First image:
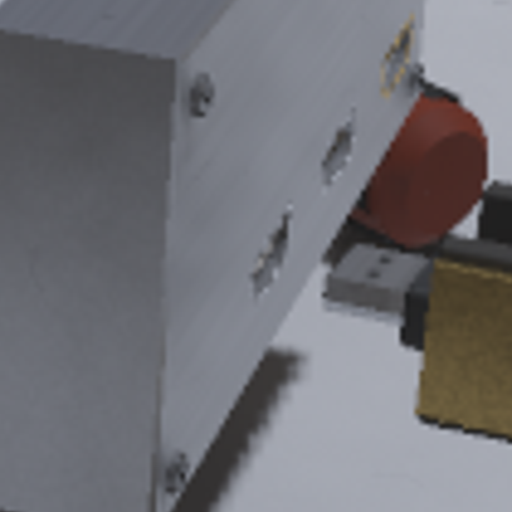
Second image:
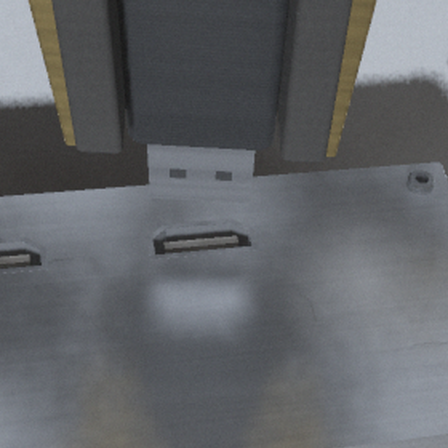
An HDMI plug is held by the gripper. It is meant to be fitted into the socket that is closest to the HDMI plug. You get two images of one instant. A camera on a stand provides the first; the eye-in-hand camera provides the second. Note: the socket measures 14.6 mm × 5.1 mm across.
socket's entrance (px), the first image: (270, 259)
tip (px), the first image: (337, 278)
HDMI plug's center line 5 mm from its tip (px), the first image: (383, 288)
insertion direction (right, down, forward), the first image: [-0.90, -0.15, 0.40]
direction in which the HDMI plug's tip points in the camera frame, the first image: [-0.90, -0.15, 0.41]
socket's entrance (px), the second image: (201, 238)
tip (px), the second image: (200, 190)
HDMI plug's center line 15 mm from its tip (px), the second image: (202, 83)
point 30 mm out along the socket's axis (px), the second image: (201, 21)
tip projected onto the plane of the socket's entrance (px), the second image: (200, 234)
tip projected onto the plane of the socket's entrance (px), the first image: (270, 265)
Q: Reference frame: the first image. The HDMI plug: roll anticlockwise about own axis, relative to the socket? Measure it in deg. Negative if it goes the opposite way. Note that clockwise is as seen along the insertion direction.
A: -10
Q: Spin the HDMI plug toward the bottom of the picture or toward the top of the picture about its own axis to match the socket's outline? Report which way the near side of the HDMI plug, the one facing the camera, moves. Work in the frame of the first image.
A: down
